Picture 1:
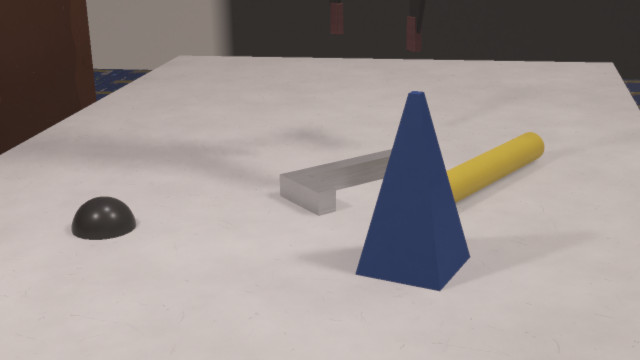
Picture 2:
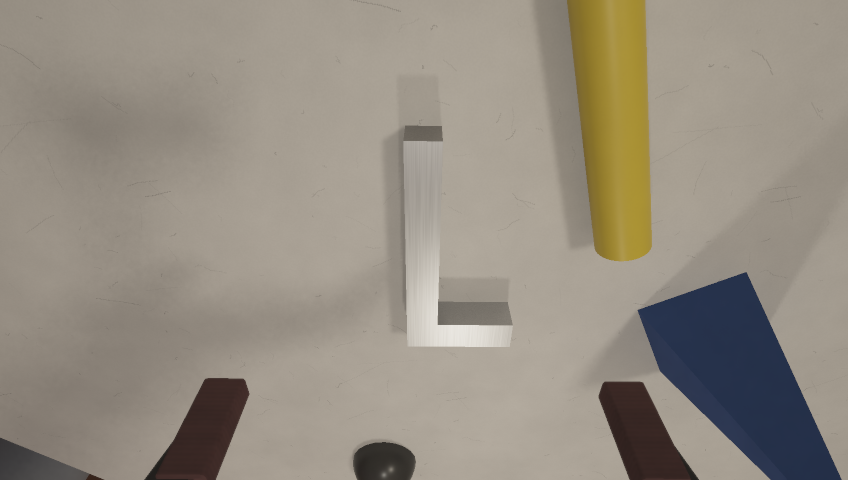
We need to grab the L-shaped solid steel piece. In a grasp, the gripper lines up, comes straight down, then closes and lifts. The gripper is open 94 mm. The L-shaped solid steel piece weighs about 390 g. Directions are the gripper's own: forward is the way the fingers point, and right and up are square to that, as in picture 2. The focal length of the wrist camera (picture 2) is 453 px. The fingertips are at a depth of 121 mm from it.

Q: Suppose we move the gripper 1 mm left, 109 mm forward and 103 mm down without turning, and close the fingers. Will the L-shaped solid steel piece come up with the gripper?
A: No.
